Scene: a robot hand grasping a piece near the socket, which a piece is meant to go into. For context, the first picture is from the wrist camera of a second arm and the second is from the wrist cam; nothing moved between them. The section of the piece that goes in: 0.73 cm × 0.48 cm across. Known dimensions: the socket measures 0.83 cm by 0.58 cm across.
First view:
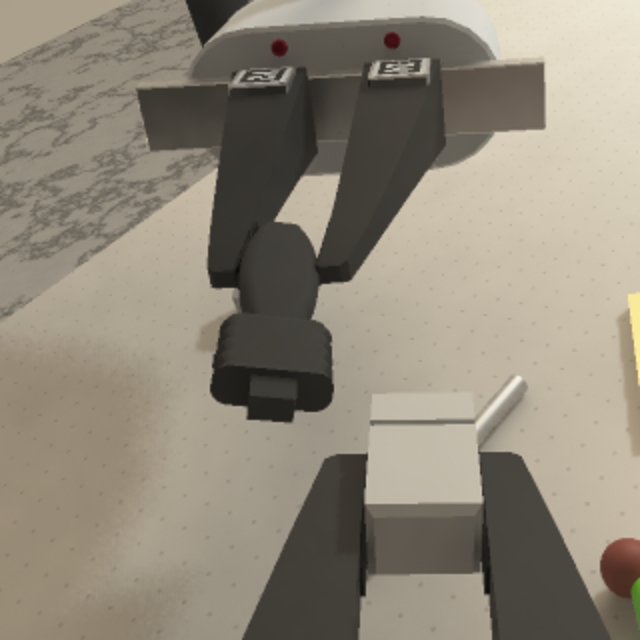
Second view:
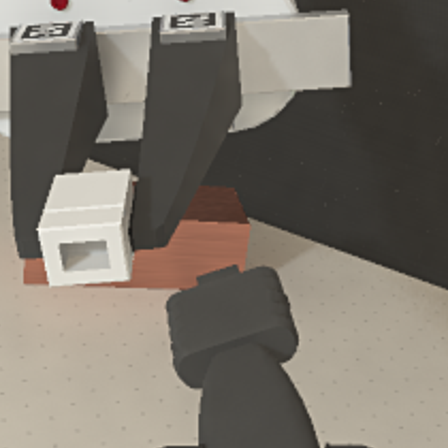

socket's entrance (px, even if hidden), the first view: [422, 424]
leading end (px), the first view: [271, 409]
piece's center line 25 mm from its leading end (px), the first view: [276, 327]
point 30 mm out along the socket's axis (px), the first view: [421, 317]
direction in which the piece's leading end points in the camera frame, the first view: [0.12, 0.45, -0.89]
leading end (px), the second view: [220, 280]
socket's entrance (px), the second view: [84, 256]
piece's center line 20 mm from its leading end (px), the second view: [235, 347]
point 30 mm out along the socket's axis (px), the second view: [62, 353]
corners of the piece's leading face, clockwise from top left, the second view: [196, 276], [236, 263], [244, 285], [204, 298]
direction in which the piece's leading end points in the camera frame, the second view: [-0.20, -0.49, 0.85]
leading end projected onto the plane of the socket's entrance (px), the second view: [219, 258]
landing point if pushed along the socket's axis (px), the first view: [264, 441]

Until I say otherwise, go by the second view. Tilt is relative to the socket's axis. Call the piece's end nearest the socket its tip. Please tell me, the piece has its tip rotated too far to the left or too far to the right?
Too far to the left.

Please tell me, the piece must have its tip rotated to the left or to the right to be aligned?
To the right.

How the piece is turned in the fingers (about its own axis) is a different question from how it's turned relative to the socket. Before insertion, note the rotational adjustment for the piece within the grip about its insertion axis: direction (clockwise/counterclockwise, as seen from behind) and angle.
Clockwise, 15°

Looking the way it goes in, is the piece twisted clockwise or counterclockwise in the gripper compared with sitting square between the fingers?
It's twisted counterclockwise in the gripper.

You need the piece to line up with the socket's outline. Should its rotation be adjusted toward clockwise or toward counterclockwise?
It should be adjusted toward clockwise.

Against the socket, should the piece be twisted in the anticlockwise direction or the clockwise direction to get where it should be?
clockwise

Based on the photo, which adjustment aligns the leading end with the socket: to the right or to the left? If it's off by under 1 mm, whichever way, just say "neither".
left

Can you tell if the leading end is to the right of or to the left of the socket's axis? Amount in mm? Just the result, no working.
23.8 mm right

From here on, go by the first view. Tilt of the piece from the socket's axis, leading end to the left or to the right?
right
